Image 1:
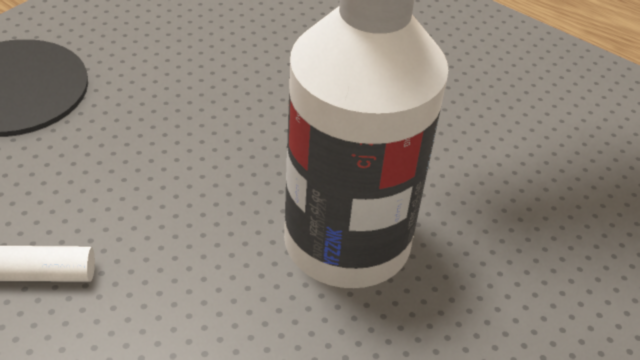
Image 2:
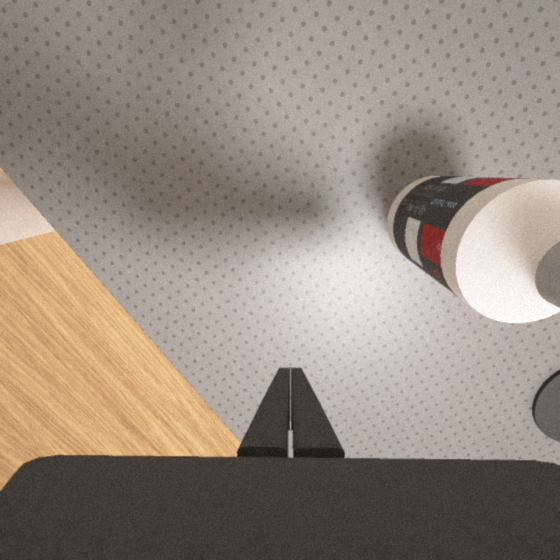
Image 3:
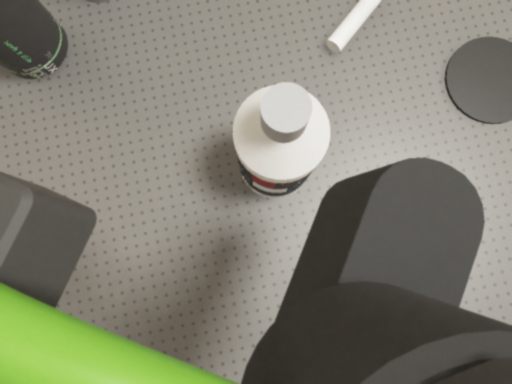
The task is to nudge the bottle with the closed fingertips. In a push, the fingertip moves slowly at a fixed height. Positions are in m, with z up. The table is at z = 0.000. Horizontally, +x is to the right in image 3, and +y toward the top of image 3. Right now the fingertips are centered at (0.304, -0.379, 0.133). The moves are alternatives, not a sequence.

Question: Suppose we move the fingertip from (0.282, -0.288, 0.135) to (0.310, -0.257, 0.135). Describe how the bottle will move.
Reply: It starts to tip over.

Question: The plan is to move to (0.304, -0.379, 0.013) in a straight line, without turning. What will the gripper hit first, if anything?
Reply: Nothing
